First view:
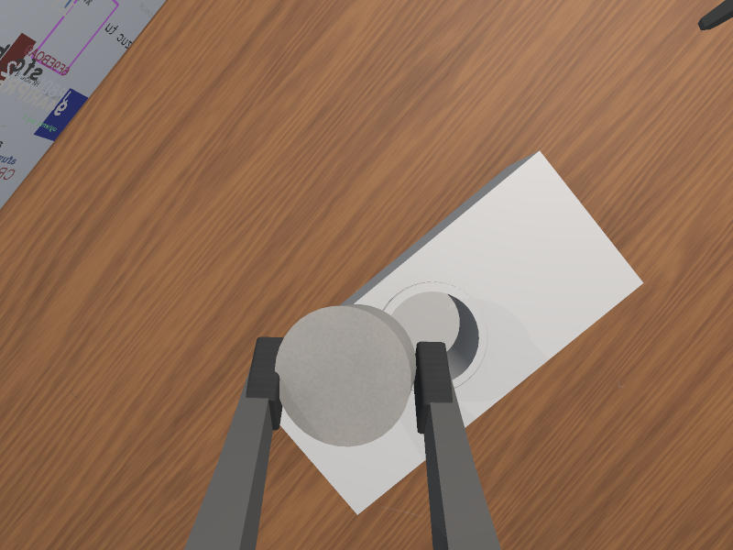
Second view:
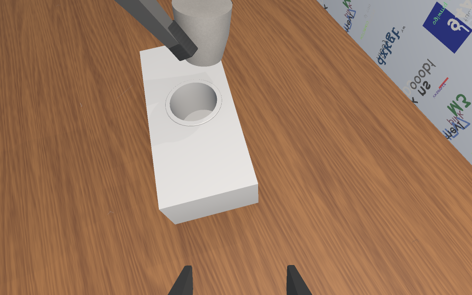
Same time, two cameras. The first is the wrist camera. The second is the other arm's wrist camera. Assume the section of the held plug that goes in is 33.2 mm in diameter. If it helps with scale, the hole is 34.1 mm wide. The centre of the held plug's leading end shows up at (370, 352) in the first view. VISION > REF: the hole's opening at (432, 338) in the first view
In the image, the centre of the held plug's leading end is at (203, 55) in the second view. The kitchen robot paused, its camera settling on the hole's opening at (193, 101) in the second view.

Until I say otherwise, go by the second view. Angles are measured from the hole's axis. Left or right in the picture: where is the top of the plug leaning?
Right
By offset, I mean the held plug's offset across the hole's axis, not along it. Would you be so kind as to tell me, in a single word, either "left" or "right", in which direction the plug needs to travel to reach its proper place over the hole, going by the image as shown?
left
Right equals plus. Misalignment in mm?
14.9 mm
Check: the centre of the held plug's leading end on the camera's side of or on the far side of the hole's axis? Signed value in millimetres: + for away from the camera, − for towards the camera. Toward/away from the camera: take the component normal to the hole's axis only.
17.1
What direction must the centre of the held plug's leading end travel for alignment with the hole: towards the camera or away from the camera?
towards
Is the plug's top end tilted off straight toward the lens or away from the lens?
Away from the lens, 9.2 degrees.
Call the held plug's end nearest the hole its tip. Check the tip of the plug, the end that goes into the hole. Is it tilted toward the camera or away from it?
Toward the camera
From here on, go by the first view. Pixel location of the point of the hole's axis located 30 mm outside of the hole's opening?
(446, 357)
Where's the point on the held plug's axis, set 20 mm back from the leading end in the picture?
(355, 364)
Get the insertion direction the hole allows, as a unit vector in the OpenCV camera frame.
[-0.02, -0.06, 1.00]
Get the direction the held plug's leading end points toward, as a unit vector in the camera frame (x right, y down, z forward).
[0.22, -0.02, 0.97]
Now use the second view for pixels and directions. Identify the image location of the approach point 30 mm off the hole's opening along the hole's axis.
(183, 72)
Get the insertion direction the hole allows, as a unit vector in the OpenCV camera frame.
[0.06, 0.46, 0.88]
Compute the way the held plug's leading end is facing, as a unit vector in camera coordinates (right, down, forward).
[-0.08, 0.63, 0.77]
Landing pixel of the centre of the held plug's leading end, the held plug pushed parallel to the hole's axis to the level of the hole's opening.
(208, 78)
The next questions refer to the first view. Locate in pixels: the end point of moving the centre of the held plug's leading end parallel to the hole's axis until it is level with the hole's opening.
(369, 338)
